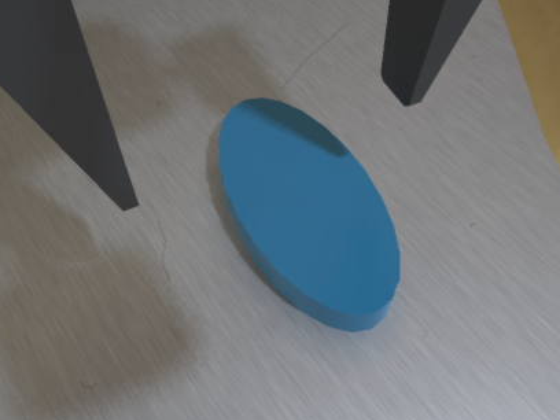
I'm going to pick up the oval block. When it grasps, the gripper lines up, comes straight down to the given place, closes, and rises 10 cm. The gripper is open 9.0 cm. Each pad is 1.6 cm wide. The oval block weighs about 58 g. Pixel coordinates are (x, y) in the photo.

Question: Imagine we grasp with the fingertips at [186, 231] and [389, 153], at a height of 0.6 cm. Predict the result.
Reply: It's held firmly, and lifts cleanly.
